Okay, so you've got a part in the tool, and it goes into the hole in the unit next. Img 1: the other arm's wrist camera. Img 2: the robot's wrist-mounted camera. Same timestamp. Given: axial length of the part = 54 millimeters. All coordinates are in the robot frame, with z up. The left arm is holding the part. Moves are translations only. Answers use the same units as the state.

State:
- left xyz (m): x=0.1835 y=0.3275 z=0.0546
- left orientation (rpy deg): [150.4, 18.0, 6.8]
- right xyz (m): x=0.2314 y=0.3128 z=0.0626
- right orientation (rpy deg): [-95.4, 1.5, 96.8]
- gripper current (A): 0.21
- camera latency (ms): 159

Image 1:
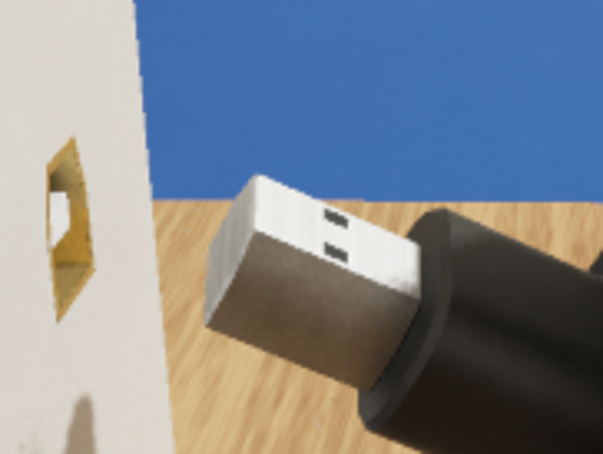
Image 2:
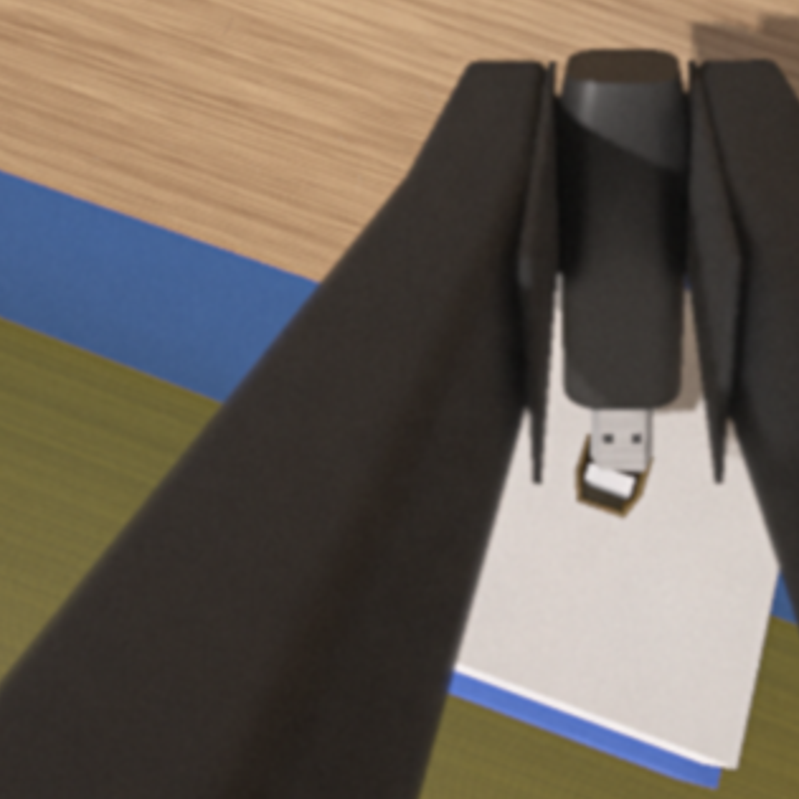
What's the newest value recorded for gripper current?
0.21 A
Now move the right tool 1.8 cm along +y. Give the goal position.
x=0.2314 y=0.3308 z=0.0626
